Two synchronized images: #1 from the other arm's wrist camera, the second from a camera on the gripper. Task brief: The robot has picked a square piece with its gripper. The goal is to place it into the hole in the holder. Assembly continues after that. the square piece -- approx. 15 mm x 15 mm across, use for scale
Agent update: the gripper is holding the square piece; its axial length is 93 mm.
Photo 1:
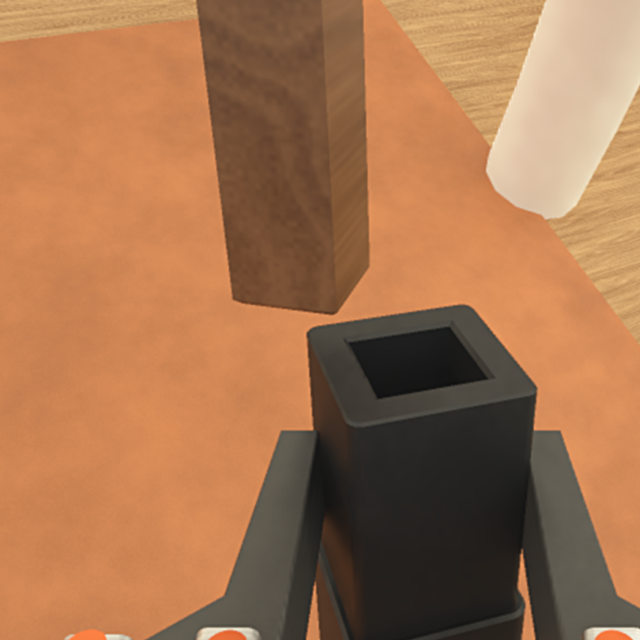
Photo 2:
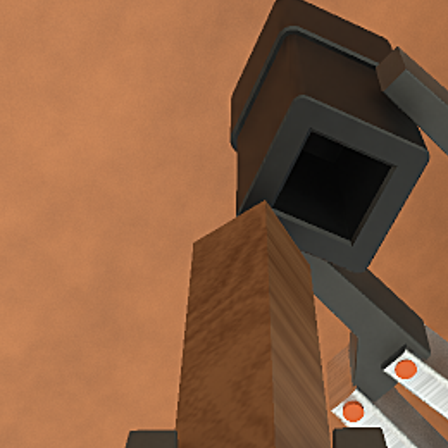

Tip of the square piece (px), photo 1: (304, 288)
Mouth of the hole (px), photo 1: (416, 356)
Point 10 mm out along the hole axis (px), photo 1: (416, 294)
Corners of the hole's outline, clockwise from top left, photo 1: (347, 338), (449, 322), (489, 376), (378, 396)
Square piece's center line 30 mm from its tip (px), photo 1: (288, 71)
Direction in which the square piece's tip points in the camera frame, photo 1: [-0.01, 0.85, 0.53]
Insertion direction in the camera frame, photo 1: [-0.01, 0.85, 0.53]
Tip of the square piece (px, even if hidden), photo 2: (252, 251)
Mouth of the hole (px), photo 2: (331, 188)
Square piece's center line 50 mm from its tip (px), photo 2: (253, 407)
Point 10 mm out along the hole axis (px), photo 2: (335, 210)
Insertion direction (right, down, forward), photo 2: [0.03, -0.50, 0.86]
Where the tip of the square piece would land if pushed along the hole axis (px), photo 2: (251, 232)
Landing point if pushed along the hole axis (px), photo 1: (307, 339)
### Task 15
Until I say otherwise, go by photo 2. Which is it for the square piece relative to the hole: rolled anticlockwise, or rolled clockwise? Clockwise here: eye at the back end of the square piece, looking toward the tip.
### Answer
Clockwise
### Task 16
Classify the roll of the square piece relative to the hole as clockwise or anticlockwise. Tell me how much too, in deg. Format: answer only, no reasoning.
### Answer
Clockwise, 33°
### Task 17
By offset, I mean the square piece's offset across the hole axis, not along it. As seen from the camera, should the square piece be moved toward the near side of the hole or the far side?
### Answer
near
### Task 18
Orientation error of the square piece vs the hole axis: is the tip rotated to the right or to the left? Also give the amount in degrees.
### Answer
0°
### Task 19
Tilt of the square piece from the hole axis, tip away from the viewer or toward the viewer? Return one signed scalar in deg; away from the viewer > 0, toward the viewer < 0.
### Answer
0
